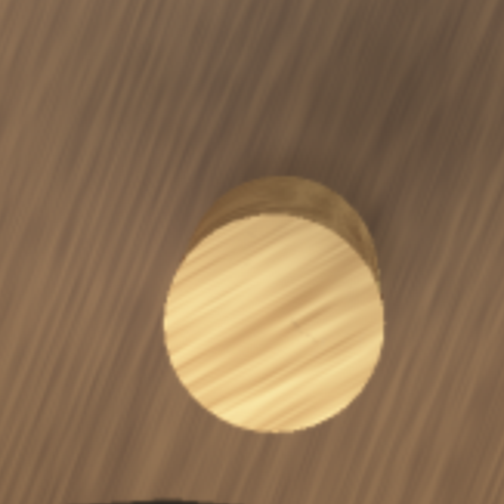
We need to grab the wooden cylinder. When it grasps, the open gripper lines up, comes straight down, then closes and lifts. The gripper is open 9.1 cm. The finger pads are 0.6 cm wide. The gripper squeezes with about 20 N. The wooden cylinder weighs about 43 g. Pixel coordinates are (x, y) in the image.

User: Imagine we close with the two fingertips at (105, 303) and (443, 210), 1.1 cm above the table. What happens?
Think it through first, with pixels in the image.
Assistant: Way in: clear.
The fingers overlap it by 2.3 cm from their tips.
Width at the pads: 5.0 cm
Once gripped, the pads press on it about 10° from head-on.
Weight: about 43 g
Center of mass: (277, 295), 0.8 cm horizontally from the middle of where it's gripped
The pads can hold that.
Answer: It's held firmly, and lifts cleanly.
